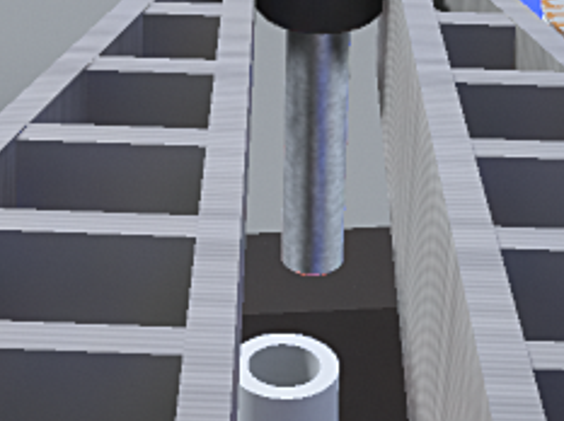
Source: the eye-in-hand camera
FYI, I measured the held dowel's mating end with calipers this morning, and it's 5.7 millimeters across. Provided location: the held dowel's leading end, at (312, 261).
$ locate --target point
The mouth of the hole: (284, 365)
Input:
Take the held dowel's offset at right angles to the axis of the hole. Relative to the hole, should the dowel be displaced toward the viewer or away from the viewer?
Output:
Toward the viewer
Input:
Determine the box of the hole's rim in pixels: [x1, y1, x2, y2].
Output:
[247, 344, 320, 387]
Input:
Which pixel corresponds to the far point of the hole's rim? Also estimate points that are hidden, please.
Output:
(284, 344)
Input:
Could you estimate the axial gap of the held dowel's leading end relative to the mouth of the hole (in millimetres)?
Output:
10
